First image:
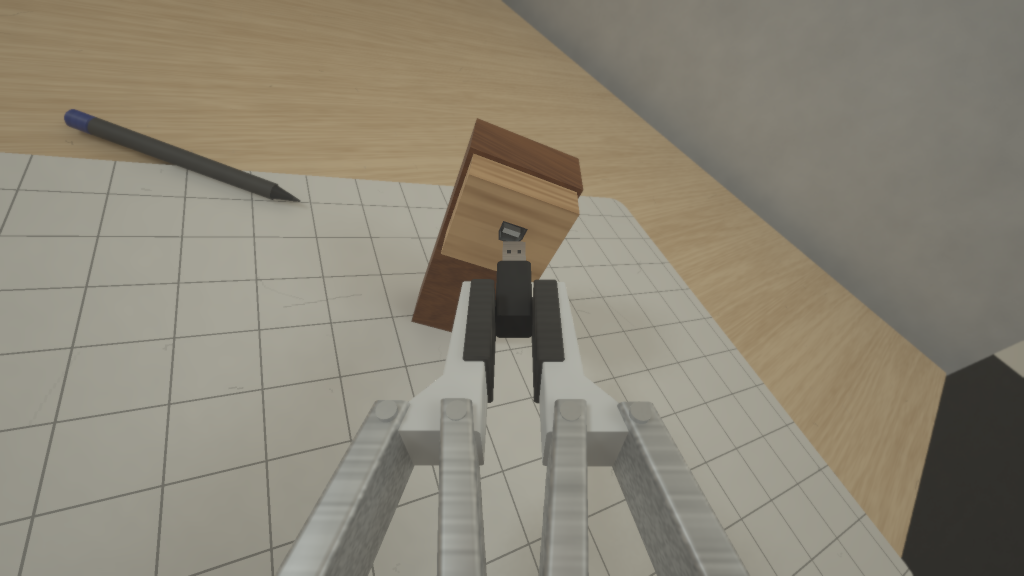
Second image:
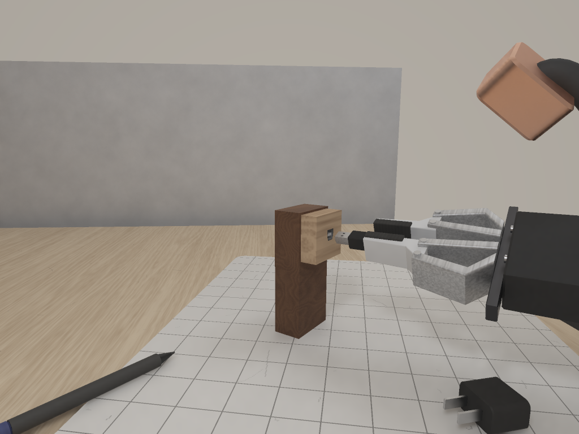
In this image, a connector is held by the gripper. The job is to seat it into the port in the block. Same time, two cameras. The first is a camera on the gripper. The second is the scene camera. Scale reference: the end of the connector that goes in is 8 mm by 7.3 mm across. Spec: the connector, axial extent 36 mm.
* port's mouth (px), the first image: x=511, y=233
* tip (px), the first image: x=514, y=249
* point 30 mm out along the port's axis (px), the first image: x=507, y=293
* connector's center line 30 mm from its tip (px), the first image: x=513, y=311
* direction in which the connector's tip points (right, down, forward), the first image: [0.01, -0.72, 0.70]
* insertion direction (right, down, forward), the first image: [0.04, -0.71, 0.70]
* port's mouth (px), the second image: x=330, y=234
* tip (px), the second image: x=337, y=237
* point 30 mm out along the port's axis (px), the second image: x=365, y=239
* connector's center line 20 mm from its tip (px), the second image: x=360, y=240
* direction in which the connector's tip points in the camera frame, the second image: [-0.84, -0.09, 0.53]
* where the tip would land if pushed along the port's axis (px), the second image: x=331, y=236
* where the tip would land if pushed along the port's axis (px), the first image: x=514, y=240
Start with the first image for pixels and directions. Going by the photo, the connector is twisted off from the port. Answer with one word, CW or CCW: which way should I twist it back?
CW
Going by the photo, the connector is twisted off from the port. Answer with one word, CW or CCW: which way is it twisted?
CCW
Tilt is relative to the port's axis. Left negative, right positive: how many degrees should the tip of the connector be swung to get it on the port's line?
2°
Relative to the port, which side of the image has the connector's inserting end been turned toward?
Left
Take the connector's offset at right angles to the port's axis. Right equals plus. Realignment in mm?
-1 mm
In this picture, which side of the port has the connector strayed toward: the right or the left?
It has strayed toward the right.
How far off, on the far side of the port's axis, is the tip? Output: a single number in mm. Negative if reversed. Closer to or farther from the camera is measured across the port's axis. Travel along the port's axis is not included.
3
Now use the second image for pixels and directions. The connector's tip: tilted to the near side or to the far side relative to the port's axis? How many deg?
near side, 2°
